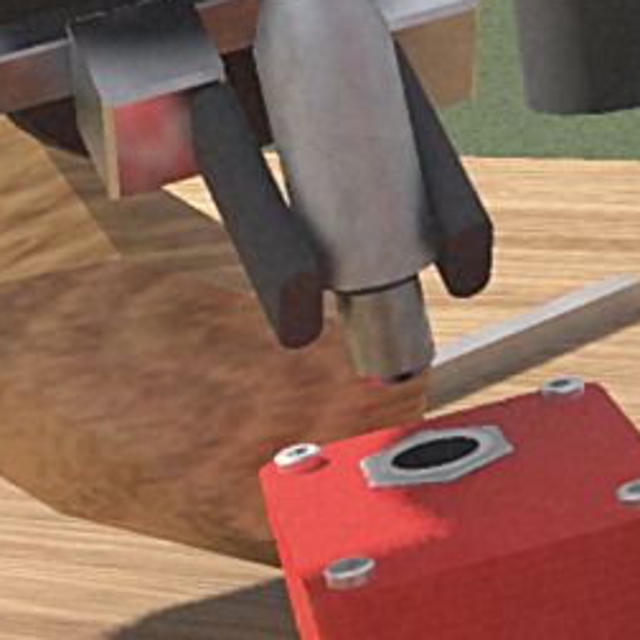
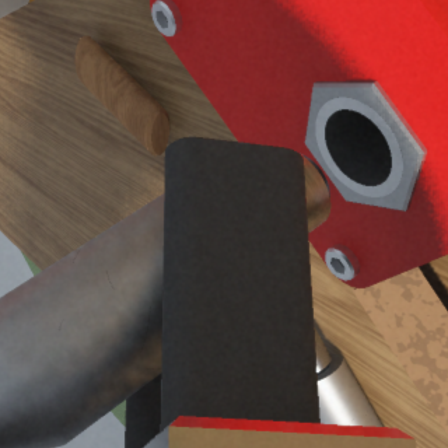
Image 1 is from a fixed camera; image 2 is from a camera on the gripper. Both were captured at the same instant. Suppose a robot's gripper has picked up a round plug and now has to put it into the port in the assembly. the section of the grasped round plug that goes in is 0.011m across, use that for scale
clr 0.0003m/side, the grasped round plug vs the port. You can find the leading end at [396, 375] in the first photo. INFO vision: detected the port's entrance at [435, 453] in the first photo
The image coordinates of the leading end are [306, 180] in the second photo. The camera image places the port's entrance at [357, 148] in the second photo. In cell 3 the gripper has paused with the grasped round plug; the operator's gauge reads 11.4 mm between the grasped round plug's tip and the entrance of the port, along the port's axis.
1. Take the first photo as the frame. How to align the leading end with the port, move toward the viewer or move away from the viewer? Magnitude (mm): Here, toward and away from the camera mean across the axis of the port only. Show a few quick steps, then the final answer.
The first photo: leading end at [396, 375], port at [435, 453]
The second photo: leading end at [306, 180], port at [357, 148]
Let g be the gap along the axis, d the offset away from the first photo's camera, and s the offset to the right in the first photo
s ≈ -2.5 mm
In the first photo it looks 10.7 mm out along the axis: 0.95 g + 0.3 d = 10.7
In the second photo it looks -0.3 mm across the axis (down is positive): 1.0 d - 0.07 s = -0.3
Solving: g = 11.4 mm, d = -0.5 mm
Answer: Away, 0.5 mm
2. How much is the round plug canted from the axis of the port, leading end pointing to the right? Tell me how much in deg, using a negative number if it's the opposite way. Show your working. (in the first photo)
Leading end at [396, 375]
30 mm back along its center line: [345, 144]
If it were straight, that would be at [342, 145]
The difference has a component of 2.5 px to the right
At about 8.13 px/mm, that's 2.5 / 8.13 = 0.3 mm
Its tail end leans asin(0.3 / 30) = 1° that way, so its leading end points to the left
Answer: -1
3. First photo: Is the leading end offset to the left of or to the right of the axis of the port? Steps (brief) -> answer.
Leading end at [396, 375], port at [435, 453]
Gap along the axis ≈ 11.4 mm
Pushed straight in, it lands at [416, 458]
Its miss has a component of 19.7 px to the left
Scale that way ≈ 7.84 px/mm
Offset = 19.7 / 7.84 = 2.5 mm
Answer: Left
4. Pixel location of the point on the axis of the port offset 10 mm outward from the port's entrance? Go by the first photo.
[418, 379]
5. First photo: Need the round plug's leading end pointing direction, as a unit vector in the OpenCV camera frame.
[0.18, 0.91, 0.37]
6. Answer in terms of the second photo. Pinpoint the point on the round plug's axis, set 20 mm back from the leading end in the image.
[187, 263]
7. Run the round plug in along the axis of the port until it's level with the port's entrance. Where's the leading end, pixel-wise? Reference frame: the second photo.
[366, 139]
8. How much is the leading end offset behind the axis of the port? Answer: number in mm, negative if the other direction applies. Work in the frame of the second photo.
-2.5
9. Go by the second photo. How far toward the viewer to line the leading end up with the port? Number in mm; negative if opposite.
-2.5
